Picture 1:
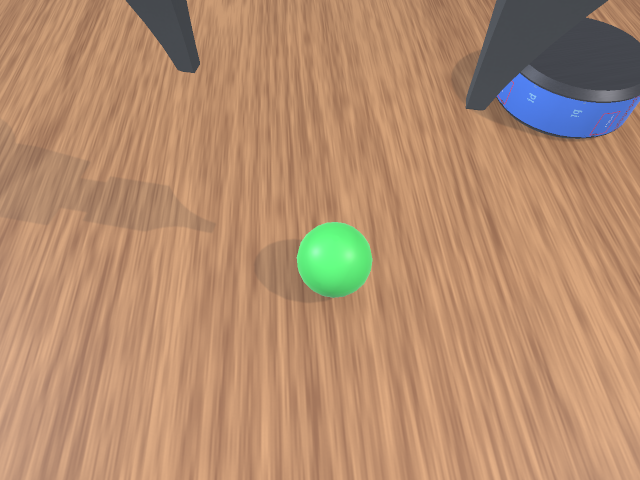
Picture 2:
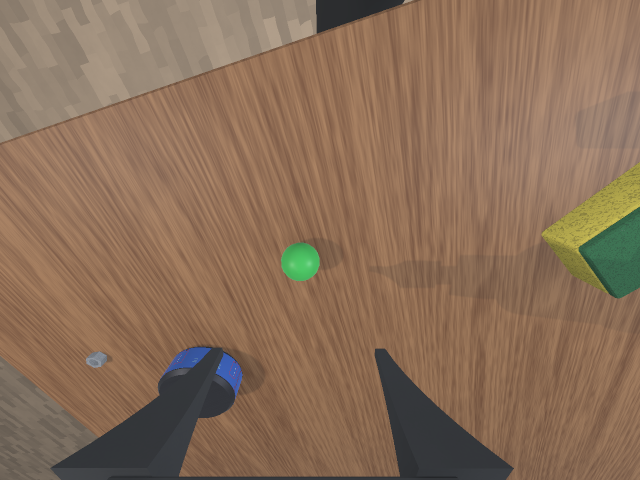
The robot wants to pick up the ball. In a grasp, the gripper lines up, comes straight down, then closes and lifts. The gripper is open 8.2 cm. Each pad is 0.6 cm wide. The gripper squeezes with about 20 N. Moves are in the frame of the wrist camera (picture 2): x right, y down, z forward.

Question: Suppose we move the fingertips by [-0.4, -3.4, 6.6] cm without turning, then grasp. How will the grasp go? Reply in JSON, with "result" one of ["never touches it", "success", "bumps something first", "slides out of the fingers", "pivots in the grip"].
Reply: {"result": "slides out of the fingers"}

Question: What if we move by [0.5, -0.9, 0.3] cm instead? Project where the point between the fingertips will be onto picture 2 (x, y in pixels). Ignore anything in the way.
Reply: [309, 331]

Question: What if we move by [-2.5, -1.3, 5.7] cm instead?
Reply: [274, 299]

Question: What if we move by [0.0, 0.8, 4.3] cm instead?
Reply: [304, 332]

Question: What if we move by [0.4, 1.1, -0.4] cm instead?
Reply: [306, 377]
